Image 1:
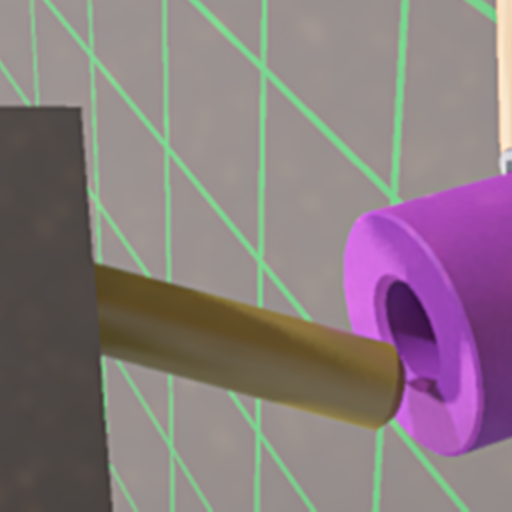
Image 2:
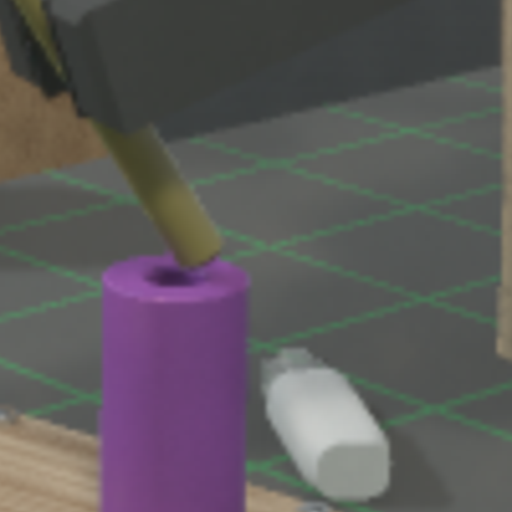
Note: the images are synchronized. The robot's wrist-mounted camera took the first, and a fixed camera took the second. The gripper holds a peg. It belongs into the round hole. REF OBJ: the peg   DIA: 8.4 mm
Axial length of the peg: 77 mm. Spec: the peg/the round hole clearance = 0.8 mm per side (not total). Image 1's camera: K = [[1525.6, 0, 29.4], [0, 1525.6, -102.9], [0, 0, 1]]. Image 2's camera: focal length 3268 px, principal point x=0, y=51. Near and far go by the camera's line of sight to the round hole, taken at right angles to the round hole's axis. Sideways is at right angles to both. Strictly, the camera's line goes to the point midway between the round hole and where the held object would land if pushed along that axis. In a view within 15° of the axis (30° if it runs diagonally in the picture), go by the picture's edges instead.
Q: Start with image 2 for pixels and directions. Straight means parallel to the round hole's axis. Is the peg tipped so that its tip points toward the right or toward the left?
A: Its tip points toward the right.
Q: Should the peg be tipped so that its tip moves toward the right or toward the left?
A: Its tip should move toward the left.
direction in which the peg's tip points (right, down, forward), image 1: [0.96, 0.27, 0.01]
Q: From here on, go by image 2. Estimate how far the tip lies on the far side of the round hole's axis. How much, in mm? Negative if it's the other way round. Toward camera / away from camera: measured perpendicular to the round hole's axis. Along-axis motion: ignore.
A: -0.4
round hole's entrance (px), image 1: x=405, y=332
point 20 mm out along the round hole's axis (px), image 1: x=222, y=389
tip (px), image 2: x=204, y=259
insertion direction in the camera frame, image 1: [0.94, -0.19, 0.29]
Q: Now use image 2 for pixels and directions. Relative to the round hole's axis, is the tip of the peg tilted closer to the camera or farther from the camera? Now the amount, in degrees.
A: farther, 4 degrees
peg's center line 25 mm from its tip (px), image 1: x=146, y=322
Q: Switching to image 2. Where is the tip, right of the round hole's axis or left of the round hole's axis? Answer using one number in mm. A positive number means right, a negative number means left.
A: 4.7
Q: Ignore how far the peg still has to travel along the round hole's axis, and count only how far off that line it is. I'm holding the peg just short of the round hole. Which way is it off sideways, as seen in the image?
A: Right.
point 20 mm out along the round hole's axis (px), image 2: x=177, y=158
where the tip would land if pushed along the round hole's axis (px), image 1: x=422, y=381
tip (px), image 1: x=395, y=390
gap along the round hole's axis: 3.0 mm
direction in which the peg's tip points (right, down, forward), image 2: [0.51, 0.82, 0.24]
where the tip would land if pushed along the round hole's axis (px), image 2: x=204, y=277
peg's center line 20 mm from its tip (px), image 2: x=143, y=160
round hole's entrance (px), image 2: x=175, y=276
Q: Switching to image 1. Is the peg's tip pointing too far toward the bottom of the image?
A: Yes
